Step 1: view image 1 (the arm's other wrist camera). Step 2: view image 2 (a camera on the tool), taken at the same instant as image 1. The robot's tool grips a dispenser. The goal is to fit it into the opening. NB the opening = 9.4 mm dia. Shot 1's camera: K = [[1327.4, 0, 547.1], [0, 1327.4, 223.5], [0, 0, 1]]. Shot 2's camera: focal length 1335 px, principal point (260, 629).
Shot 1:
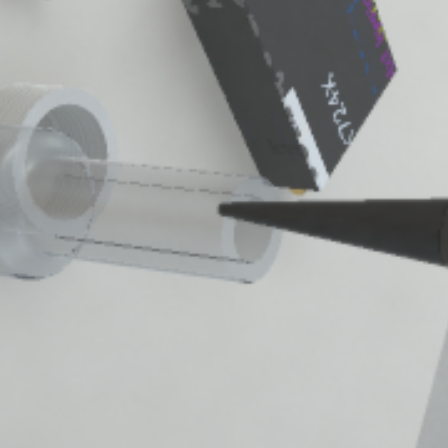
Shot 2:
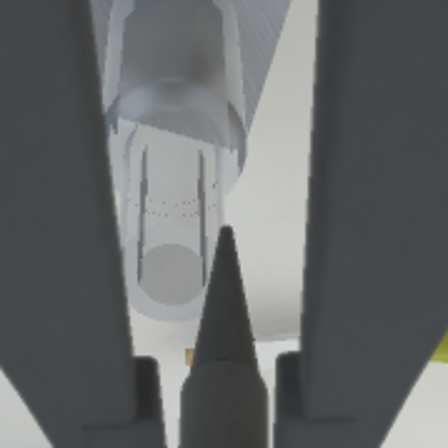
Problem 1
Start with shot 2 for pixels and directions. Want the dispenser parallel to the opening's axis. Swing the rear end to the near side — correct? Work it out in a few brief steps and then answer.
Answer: If it were straight, the dispenser would be seen about 29° from end-on
It's seen about 33° from end-on
Its rear end leans 33 - 29 = 4° to the far side, so its tip points to the near side
Final answer: yes
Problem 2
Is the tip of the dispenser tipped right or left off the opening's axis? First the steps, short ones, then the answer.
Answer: Tip at (226, 230)
30 mm back along its center line: (224, 375)
If it were straight, that would be at (232, 360)
The difference has a component of 8.0 px left
At about 8.63 px/mm, that's 8.0 / 8.63 = 0.9 mm
Its rear end leans asin(0.9 / 30) = 2° that way, so its tip points right
Final answer: right
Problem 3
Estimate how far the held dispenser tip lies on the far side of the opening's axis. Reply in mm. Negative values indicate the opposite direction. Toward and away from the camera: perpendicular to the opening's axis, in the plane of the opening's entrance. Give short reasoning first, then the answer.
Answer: Shot 2: tip at (226, 230), opening at (171, 274)
Shot 1: tip at (221, 209), opening at (253, 230)
Let g be the gap along the axis, d the offset away from shot 2's camera, and s the offset to the right in shot 2
s ≈ 7.3 mm
In shot 2 it looks -5.8 mm out along the axis: 0.51 g + 0.86 d - 0.03 s = -5.8
In shot 1 it looks -4.5 mm out along the axis: 0.84 g + 0.46 d - 0.3 s = -4.5
Solving: g = 1.2 mm, d = -7.2 mm
Final answer: -7.2
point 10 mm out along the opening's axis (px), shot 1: (315, 237)
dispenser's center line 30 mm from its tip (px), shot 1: (431, 230)
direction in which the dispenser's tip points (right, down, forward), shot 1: [-0.95, -0.09, 0.29]
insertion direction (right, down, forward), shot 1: [-0.93, -0.10, 0.36]
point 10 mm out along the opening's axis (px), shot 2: (171, 315)
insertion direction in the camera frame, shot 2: [-0.04, -0.71, 0.70]
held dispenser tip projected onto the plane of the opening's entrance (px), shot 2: (226, 226)
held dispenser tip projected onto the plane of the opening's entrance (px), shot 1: (213, 208)
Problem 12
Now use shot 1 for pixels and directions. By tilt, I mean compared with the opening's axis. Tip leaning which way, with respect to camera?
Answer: Toward the camera.
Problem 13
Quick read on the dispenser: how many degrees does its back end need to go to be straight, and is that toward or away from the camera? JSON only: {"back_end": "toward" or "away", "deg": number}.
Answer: {"back_end": "toward", "deg": 4}
